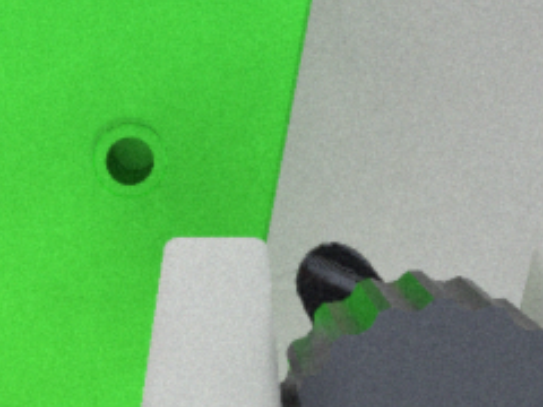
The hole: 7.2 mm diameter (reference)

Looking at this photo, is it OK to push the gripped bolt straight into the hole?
Not yet. Shift the gripped bolt 19.4 mm left and 1.0 mm up in the image. Then guide it straight in.

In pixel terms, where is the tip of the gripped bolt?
x=333, y=280

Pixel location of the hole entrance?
x=129, y=161

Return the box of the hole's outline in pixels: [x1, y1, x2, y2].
[105, 136, 154, 185]

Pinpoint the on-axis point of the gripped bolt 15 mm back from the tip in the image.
x=365, y=331

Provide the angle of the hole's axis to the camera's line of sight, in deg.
6

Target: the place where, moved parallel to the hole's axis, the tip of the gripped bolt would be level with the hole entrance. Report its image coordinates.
x=260, y=168

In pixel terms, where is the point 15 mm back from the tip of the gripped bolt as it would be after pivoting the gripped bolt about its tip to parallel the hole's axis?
x=365, y=329

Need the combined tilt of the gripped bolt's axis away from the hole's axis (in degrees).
1
